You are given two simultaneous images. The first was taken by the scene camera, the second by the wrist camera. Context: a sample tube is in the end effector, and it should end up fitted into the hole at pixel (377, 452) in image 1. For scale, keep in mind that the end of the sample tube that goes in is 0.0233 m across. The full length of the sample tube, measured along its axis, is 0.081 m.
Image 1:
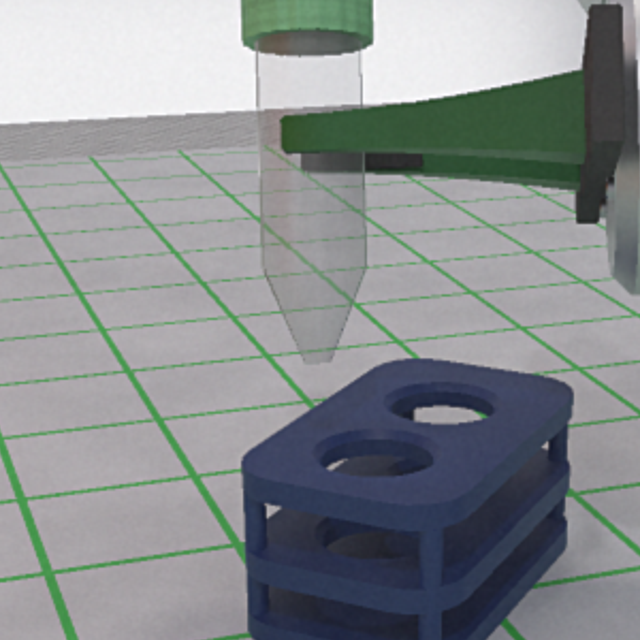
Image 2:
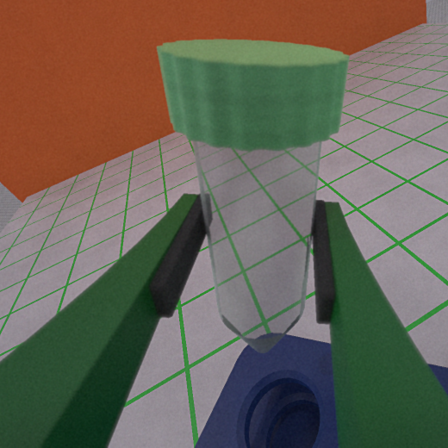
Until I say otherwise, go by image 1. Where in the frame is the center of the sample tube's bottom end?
[317, 362]

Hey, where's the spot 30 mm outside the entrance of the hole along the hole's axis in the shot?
[376, 324]

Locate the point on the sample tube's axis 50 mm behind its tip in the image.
[310, 134]

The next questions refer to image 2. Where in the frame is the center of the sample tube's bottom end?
[263, 344]

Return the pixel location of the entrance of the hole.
[279, 417]

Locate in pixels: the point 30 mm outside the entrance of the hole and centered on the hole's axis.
[241, 375]

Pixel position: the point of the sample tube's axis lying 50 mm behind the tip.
[260, 210]

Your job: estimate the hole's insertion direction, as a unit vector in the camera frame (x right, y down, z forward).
[0.28, 0.76, 0.59]

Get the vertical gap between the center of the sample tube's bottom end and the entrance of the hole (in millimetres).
20.4 mm

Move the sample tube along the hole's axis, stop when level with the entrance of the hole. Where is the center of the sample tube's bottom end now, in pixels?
[284, 373]

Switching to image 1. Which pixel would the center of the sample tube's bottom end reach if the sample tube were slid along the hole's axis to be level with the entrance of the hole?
[319, 448]

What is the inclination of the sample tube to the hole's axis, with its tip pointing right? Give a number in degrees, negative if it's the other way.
1

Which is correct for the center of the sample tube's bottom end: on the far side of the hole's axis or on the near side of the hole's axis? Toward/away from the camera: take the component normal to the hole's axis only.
Far side

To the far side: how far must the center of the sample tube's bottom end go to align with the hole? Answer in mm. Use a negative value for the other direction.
-2.5

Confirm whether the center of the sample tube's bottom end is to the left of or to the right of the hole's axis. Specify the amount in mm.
Left, 13.0 mm

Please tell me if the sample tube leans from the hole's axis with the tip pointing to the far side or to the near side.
Near side

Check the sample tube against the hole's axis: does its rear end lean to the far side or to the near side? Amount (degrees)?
Far side, 20°
